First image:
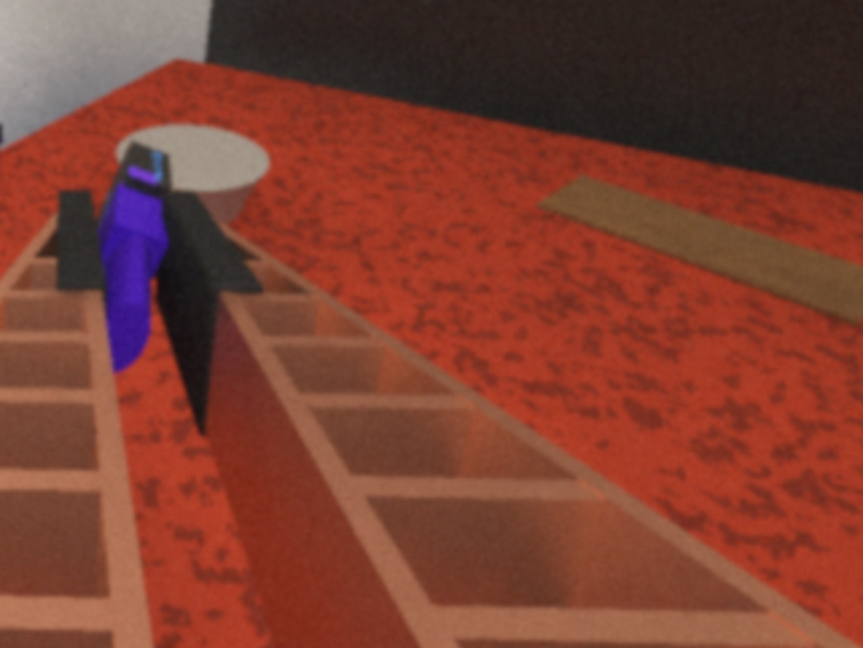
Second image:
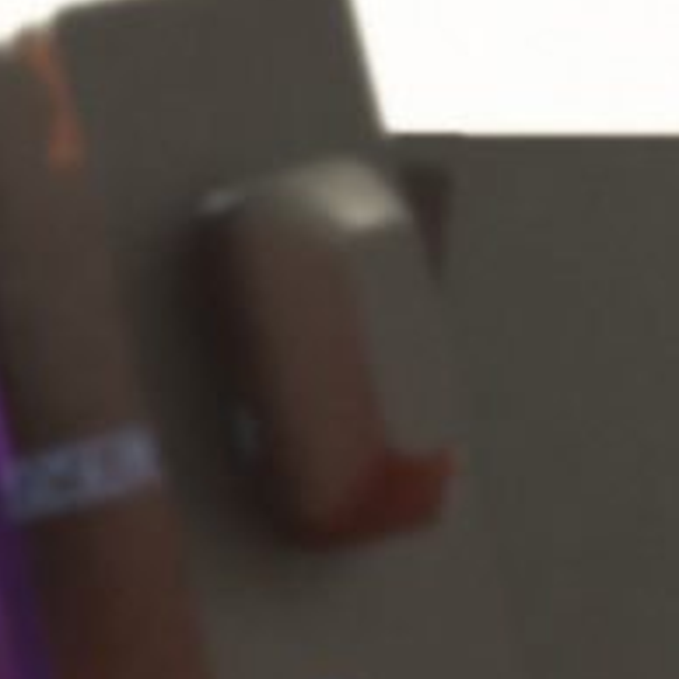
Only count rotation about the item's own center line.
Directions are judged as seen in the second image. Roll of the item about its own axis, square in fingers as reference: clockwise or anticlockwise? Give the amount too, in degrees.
anticlockwise, 19°
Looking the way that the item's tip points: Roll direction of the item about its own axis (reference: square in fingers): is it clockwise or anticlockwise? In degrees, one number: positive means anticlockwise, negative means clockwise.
-19
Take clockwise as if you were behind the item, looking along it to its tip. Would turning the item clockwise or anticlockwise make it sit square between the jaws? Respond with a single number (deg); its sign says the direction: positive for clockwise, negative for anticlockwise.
-19
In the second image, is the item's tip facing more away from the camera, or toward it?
toward
